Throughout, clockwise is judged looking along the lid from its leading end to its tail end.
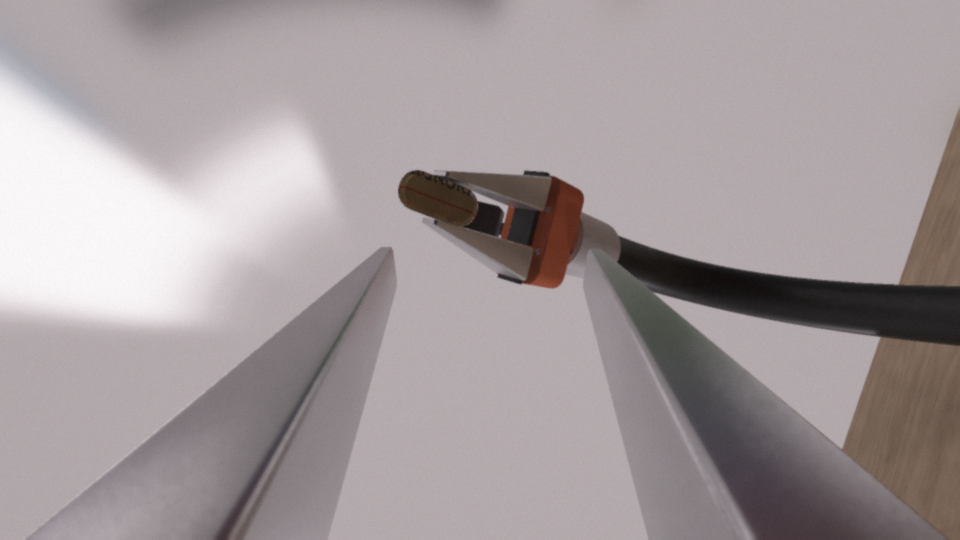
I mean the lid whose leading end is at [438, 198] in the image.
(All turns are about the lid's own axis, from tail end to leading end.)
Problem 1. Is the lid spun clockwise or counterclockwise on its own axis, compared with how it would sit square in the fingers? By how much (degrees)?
Clockwise, 7°
